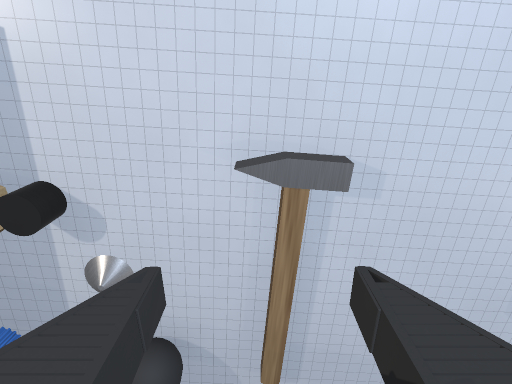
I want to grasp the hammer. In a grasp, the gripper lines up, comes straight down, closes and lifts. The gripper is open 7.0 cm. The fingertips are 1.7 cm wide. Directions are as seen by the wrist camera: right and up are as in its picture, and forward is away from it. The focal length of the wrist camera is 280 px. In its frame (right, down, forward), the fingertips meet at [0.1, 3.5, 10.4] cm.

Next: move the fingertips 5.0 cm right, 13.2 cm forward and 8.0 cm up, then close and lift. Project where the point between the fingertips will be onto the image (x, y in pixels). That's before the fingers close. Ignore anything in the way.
[315, 138]

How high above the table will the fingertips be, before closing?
0.8 cm

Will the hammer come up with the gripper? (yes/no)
no
